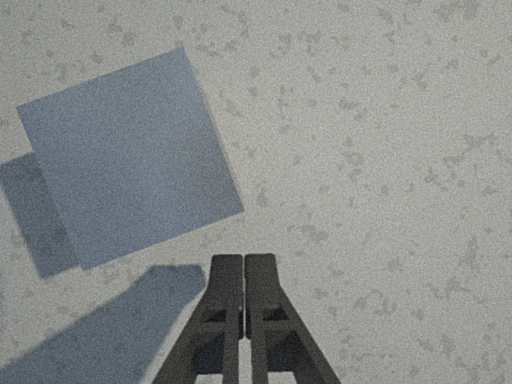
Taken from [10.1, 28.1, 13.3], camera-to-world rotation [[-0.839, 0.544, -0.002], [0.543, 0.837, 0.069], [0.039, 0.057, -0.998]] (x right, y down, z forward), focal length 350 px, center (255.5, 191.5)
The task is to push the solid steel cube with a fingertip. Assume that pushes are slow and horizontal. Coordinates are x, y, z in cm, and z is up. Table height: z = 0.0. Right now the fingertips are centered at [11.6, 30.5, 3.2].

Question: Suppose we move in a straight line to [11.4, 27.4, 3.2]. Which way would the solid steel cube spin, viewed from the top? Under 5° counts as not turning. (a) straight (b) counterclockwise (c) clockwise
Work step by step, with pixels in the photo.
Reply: The push goes from [243, 268] to [194, 175].
In the photo, it goes mostly up.
The center of mass is at [154, 162]. Projected to the push's height, it's at [145, 161].
The push's line passes right of the center of mass.
Pushing up, right of the center of mass, turns it counterclockwise.
Answer: b

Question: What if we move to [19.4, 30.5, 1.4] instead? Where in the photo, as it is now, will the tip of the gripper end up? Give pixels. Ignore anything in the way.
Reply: [53, 377]

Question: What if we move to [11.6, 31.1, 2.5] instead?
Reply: [254, 278]

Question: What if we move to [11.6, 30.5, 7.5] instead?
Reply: [244, 337]

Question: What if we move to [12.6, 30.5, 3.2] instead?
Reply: [217, 284]

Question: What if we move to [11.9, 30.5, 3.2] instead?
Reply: [236, 272]

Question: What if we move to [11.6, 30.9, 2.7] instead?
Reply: [252, 276]
